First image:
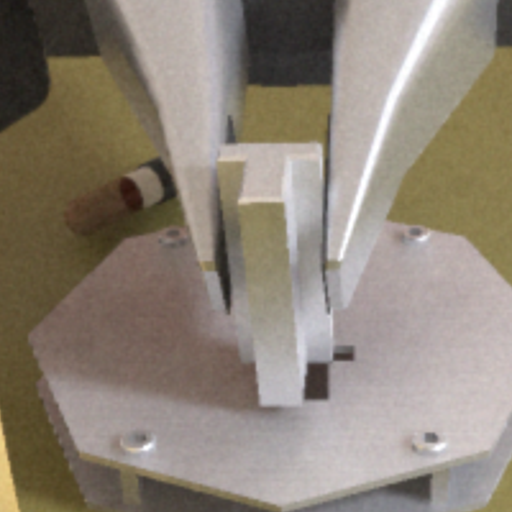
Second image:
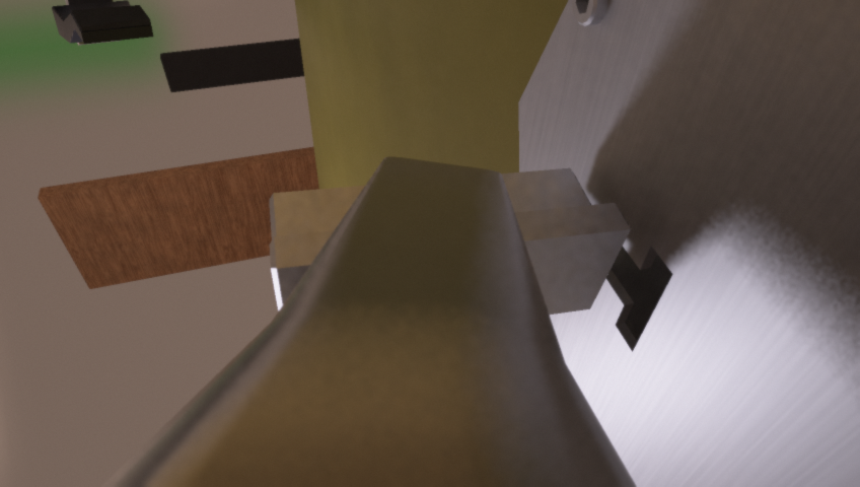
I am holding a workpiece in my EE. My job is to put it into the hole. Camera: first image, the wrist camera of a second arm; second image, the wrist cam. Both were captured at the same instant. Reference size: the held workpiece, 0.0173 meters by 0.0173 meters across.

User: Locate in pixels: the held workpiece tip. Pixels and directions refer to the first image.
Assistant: (285, 377)
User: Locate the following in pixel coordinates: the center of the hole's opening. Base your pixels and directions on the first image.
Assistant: (308, 372)
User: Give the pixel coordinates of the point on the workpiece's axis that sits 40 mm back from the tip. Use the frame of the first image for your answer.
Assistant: (267, 194)
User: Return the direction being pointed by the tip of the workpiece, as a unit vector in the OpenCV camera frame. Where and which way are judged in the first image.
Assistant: [0.06, 0.71, 0.70]
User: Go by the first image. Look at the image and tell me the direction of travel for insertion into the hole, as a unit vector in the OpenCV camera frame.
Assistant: [0.01, 0.76, 0.65]
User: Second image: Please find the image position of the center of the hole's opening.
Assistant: (618, 269)
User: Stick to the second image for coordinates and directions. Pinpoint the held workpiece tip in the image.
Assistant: (588, 226)
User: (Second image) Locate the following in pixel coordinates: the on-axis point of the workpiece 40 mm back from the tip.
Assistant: (312, 256)
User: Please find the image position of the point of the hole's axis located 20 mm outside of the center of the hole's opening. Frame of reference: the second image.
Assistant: (491, 298)
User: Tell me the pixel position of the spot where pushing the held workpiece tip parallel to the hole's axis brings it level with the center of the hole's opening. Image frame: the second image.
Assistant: (606, 222)
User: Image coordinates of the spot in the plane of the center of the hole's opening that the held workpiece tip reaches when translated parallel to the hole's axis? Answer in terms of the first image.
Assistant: (285, 390)
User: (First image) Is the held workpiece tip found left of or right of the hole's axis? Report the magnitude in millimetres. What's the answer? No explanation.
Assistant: Left, 4.4 mm
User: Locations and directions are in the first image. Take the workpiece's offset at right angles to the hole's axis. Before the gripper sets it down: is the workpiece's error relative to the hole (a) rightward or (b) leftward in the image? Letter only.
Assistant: b
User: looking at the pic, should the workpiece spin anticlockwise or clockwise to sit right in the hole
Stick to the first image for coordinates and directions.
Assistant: anticlockwise
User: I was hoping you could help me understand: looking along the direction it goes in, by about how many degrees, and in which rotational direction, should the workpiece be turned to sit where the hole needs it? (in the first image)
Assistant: 3° counterclockwise
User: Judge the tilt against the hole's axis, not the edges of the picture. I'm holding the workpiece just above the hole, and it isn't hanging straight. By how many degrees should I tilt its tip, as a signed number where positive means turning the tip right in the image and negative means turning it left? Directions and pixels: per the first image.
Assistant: -3°
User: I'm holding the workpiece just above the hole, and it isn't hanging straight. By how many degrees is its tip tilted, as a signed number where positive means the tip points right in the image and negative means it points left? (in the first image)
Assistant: 3°
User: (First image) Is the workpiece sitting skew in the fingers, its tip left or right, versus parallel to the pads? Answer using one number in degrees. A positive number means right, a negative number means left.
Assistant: 0
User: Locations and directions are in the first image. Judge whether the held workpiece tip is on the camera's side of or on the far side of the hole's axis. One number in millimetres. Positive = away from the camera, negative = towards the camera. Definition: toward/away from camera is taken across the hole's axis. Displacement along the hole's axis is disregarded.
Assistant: -5.6
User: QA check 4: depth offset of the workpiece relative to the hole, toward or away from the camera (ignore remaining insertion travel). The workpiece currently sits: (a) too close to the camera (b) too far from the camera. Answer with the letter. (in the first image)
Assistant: a
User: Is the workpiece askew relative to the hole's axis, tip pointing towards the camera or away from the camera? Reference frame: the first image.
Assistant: Away
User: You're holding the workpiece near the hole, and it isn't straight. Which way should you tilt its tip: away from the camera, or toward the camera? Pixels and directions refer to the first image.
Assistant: toward
